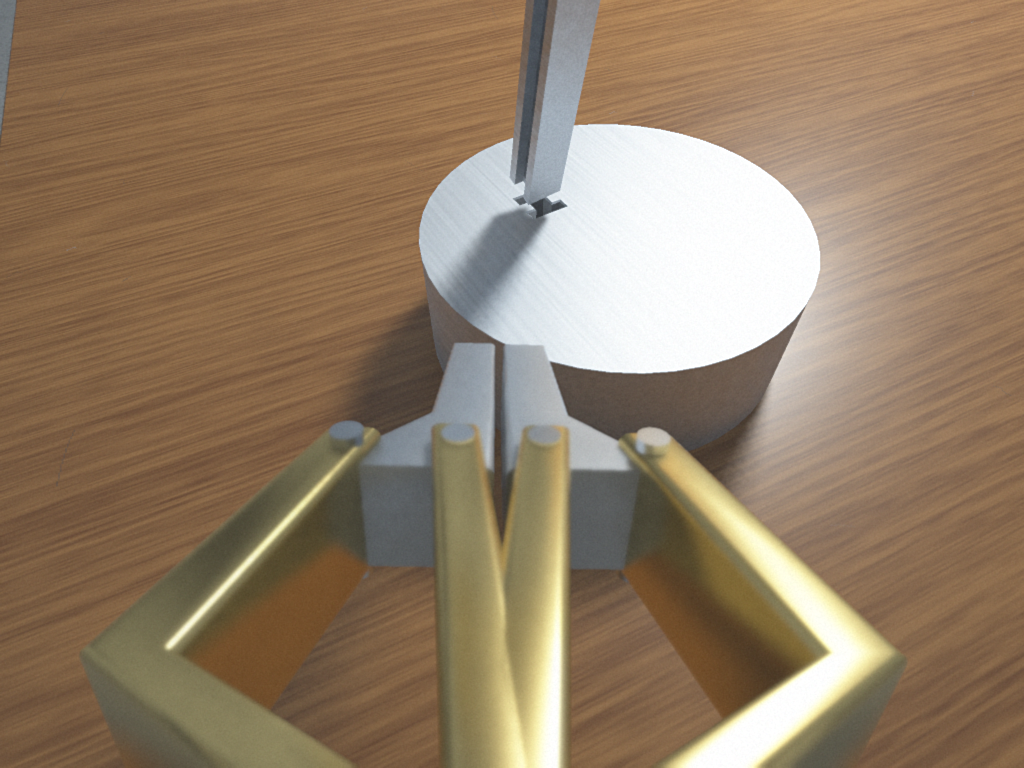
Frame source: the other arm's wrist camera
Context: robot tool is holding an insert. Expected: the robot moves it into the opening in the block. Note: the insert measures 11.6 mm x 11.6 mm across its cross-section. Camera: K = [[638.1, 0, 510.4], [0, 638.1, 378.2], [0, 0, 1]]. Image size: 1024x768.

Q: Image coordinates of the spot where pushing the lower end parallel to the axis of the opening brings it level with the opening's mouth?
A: [534, 203]

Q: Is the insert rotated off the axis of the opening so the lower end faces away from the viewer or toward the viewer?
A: Away

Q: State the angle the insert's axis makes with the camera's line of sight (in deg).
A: 38 degrees

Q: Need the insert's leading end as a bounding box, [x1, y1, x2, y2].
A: [514, 169, 555, 202]

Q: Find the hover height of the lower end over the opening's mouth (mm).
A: 6 mm

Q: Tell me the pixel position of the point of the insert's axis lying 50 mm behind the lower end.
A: [554, 53]

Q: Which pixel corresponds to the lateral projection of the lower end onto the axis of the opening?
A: [540, 184]

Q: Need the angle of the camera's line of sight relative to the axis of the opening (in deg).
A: 55 degrees

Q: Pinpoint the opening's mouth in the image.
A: [539, 202]

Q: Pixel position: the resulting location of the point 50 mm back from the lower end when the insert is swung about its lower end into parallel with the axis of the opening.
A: [537, 14]

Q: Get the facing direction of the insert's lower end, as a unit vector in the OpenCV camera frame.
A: [-0.06, 0.36, 0.93]

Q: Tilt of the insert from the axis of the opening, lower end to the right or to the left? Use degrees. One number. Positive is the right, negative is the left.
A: -5

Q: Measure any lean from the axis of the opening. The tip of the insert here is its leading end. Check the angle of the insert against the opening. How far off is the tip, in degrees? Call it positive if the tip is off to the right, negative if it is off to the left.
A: -5°

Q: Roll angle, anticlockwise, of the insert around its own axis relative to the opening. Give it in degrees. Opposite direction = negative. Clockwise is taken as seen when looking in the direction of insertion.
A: 0

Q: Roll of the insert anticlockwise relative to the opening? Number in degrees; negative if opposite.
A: 0

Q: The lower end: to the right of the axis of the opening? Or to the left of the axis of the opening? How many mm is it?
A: Left, 2 mm

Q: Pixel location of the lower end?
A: [534, 185]

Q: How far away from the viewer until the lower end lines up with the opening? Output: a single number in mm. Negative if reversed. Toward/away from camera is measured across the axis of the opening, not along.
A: 0
